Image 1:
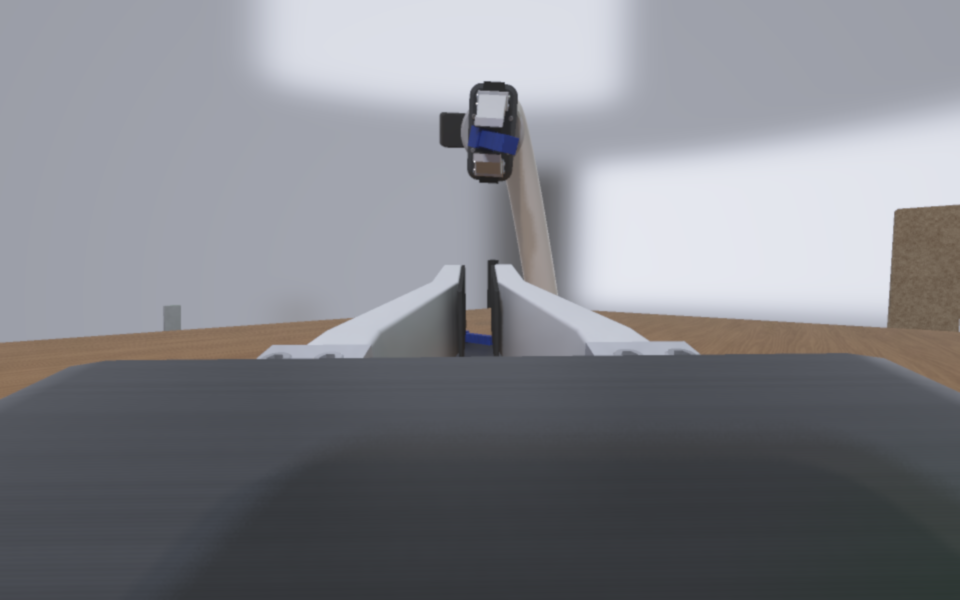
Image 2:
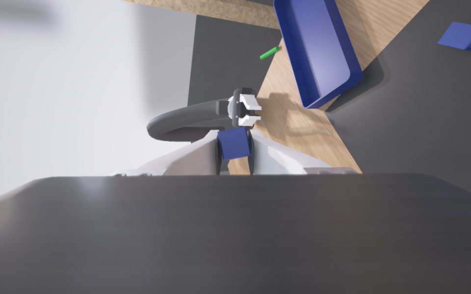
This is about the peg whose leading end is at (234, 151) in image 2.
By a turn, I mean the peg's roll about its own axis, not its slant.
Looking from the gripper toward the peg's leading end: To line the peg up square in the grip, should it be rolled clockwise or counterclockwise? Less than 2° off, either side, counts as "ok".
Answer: clockwise
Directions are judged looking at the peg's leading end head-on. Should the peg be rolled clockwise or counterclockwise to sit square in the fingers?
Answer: counterclockwise
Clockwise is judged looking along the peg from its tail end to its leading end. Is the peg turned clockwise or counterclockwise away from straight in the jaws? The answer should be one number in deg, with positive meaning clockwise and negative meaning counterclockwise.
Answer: -11
